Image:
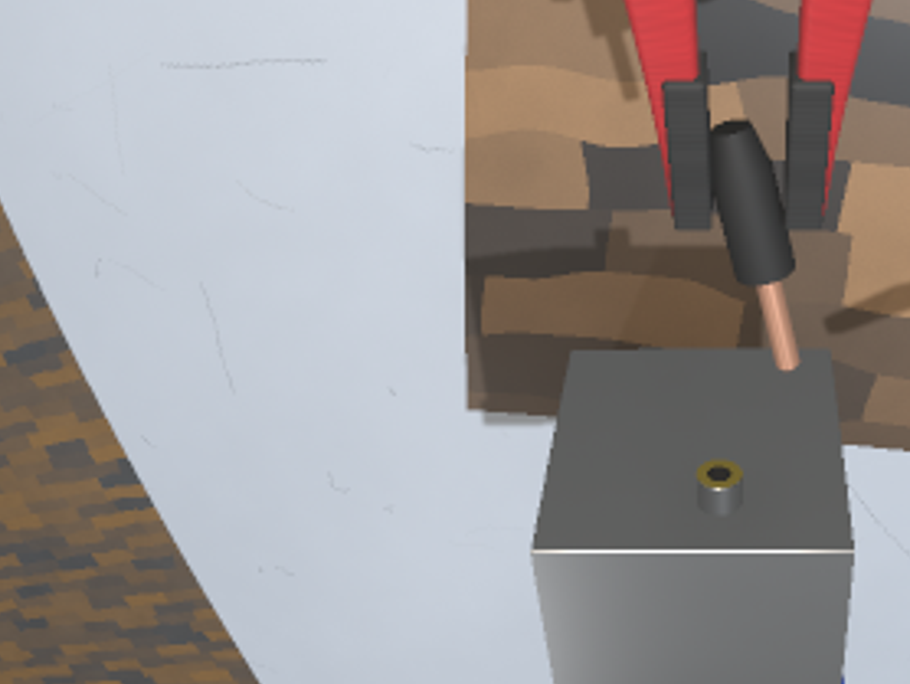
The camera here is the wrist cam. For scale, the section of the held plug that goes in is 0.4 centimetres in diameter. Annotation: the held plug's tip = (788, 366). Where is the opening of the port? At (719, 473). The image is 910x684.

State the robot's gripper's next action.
Swing the held plug's tail end 13 degrees to the right, pivoting on its leading end. Shift the held plug 12.0 mm to the left and 16.7 mm away from the viewer. Then slide it straight in.

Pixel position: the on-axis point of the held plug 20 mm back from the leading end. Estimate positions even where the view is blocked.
(762, 259)

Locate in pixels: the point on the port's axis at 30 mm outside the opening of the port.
(717, 341)

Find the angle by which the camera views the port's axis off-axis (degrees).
51

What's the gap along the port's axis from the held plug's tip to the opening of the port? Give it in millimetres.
36.0 mm

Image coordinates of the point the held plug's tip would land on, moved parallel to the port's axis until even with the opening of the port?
(783, 531)
